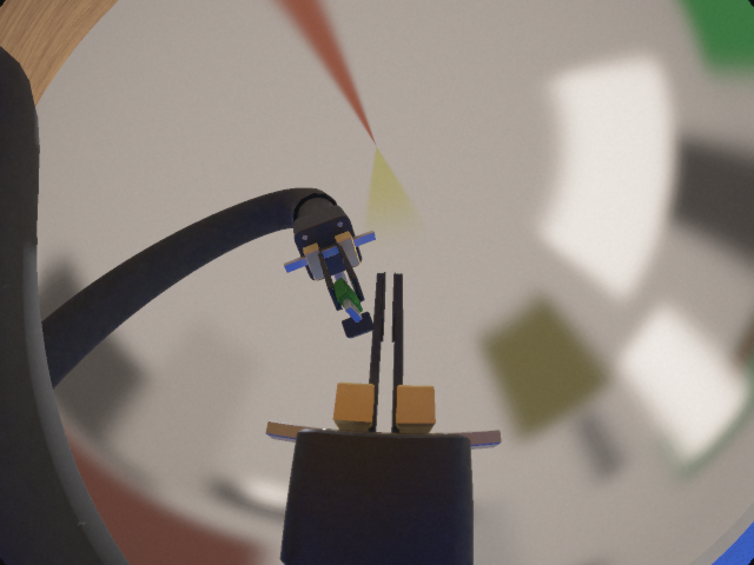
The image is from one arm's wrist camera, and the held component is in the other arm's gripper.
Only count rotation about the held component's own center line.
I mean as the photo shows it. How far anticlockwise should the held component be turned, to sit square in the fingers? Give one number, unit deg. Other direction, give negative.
-19
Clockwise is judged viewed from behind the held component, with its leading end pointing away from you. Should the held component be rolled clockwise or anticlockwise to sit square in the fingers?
anticlockwise
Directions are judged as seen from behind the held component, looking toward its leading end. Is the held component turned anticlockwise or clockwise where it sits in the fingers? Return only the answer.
clockwise
